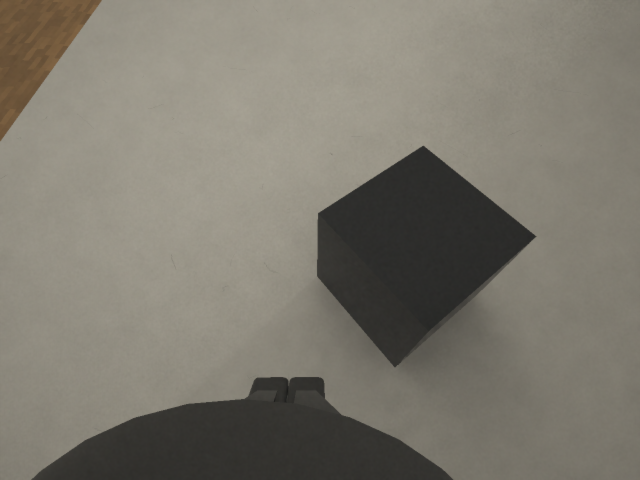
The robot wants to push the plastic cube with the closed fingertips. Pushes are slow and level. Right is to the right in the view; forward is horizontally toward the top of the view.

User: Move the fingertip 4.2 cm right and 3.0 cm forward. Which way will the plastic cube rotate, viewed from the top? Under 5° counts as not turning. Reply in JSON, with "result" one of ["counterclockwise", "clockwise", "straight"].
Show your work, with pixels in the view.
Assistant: The push goes from (289, 393) to (416, 298).
In the view, it goes mostly right.
The center of mass is at (408, 259). Projected to the push's height, it's at (416, 243).
The push's line passes below the center of mass.
Pushing right, below the center of mass, turns it counterclockwise.
Answer: {"result": "counterclockwise"}

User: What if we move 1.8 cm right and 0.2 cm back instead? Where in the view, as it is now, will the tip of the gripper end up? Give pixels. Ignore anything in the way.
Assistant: (350, 401)

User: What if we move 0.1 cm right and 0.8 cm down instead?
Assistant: (293, 397)
